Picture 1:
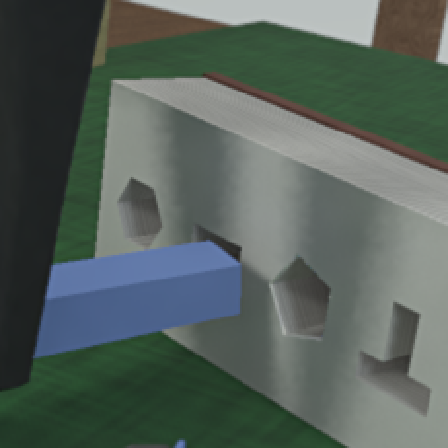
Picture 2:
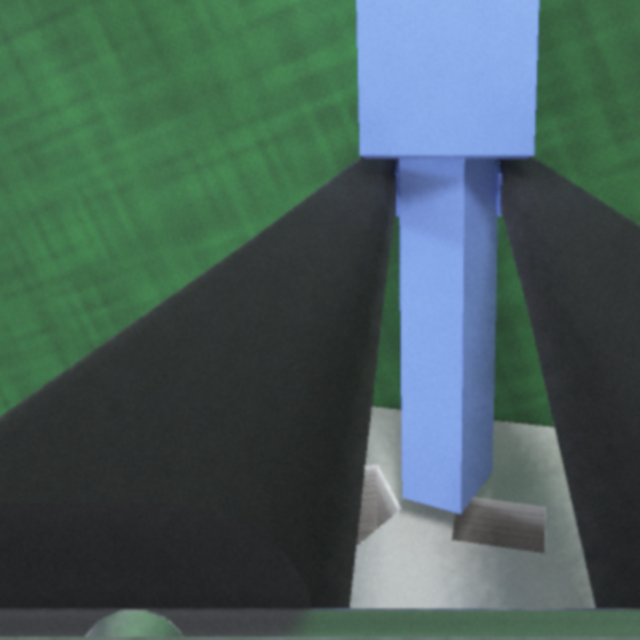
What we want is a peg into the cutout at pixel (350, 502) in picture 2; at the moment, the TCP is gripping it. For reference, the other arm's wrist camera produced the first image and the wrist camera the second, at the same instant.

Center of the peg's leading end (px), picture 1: (217, 282)
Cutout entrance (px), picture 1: (300, 300)
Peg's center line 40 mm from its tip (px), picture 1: (79, 308)
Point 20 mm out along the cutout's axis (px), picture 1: (237, 314)
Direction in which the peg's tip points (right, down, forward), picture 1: [0.68, -0.15, 0.72]
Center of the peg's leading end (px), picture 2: (443, 472)
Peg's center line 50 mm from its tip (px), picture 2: (444, 255)
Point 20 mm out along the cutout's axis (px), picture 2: (348, 421)
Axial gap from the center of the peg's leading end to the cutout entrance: 8.9 mm
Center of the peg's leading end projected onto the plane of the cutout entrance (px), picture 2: (443, 508)
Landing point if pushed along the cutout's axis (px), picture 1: (244, 277)

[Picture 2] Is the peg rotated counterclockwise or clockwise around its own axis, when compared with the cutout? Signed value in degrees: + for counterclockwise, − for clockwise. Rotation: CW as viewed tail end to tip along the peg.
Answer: 9

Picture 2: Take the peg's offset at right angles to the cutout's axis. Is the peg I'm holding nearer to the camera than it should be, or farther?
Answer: It's nearer than it should be.

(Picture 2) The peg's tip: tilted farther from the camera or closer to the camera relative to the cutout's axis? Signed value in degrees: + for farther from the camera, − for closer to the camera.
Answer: 0
